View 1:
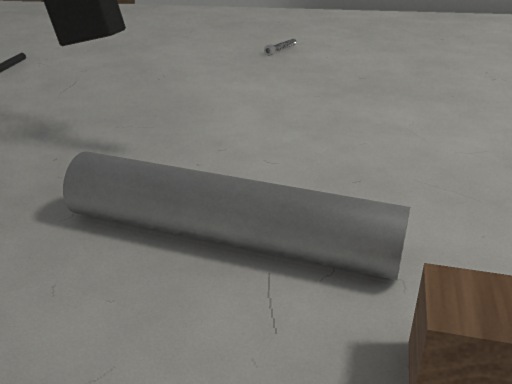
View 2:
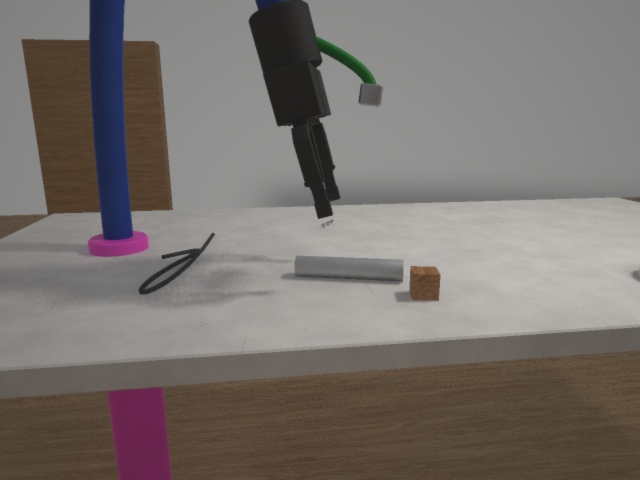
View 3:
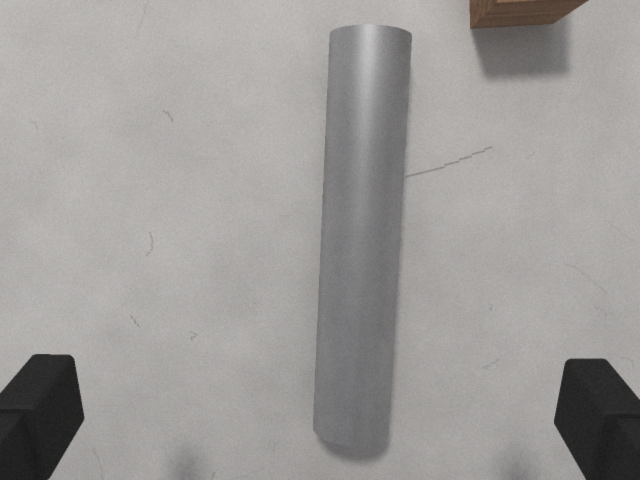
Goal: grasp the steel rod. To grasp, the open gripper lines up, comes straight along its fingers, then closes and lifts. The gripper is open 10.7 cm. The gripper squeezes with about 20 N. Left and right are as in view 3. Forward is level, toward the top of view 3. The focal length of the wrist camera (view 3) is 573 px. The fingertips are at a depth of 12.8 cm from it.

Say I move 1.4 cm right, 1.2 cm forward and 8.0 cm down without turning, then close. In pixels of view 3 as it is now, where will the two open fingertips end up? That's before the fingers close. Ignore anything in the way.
(209, 273) and (507, 276)

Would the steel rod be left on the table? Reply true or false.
false

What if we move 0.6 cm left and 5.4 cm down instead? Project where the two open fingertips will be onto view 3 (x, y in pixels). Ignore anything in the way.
(131, 325) and (468, 328)

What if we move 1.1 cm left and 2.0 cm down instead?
(69, 360) and (484, 363)

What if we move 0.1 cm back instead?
(80, 394) and (558, 398)
